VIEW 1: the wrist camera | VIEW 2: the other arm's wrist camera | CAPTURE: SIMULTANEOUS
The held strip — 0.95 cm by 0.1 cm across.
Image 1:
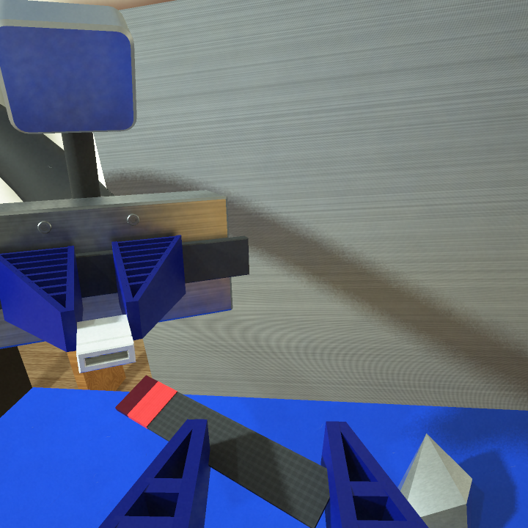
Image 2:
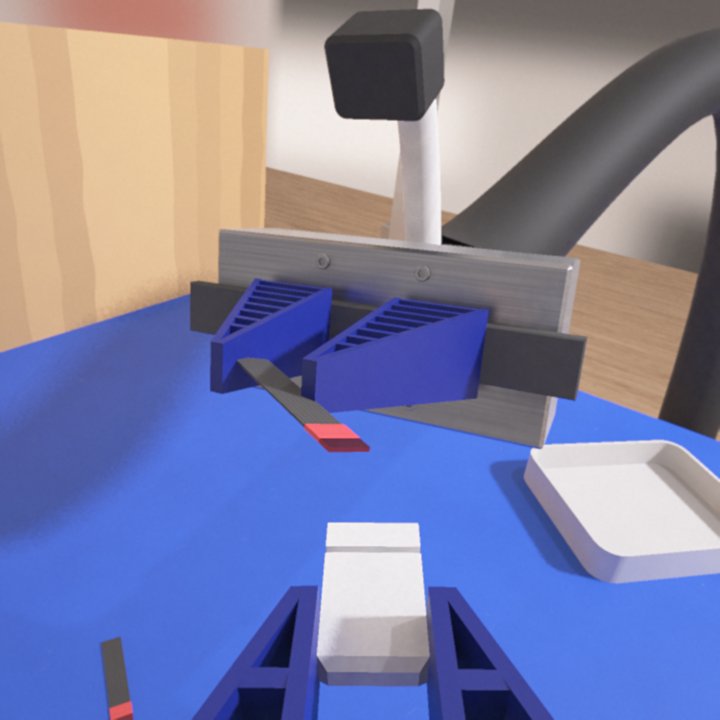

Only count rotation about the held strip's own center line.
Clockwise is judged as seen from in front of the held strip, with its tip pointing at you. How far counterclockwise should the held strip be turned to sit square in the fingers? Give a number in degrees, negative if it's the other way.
19
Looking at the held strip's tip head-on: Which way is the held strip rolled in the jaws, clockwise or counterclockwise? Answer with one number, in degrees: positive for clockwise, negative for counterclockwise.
19
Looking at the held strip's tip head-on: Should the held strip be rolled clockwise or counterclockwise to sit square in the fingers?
counterclockwise
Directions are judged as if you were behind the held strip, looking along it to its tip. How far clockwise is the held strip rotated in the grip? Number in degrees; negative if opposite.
-19
